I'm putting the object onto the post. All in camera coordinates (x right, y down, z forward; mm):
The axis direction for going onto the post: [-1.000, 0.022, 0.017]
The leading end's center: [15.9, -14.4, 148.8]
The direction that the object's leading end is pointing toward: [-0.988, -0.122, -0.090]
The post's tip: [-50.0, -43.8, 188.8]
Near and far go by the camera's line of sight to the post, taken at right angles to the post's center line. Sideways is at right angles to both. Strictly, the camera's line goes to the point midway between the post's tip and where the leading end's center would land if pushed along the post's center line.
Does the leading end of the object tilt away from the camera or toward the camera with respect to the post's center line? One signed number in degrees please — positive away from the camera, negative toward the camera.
-5
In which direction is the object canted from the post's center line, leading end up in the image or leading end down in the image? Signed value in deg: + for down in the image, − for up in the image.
-9
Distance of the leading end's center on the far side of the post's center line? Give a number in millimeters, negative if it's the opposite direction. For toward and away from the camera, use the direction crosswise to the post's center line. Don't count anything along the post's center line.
-43.6
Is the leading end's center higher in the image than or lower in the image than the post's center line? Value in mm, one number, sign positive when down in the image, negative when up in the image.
+23.7
